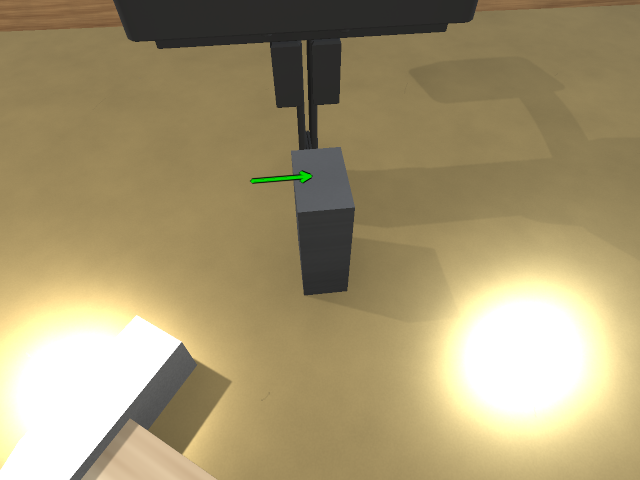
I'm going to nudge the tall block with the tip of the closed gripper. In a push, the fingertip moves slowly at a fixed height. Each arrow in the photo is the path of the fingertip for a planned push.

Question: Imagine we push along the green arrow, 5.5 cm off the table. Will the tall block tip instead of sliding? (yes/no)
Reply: yes
